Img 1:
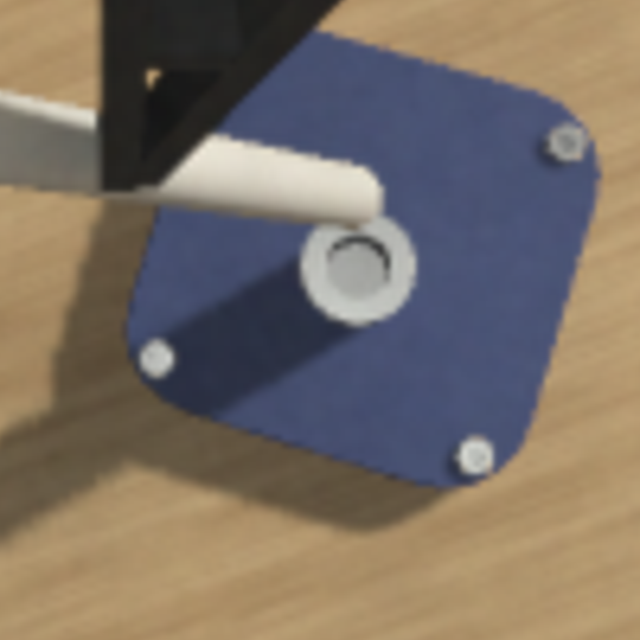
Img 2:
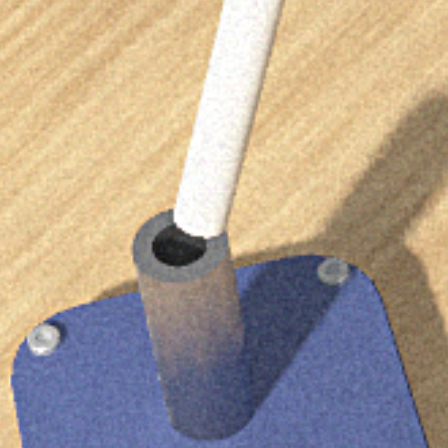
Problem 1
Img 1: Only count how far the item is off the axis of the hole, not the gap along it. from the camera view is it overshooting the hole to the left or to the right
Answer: to the left
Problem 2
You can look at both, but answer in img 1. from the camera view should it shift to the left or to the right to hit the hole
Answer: to the right
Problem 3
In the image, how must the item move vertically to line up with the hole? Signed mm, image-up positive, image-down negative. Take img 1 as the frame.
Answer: -7 mm
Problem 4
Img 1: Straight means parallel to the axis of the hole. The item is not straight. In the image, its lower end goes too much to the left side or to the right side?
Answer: right
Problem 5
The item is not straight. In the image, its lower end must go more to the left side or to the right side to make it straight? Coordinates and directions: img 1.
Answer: left
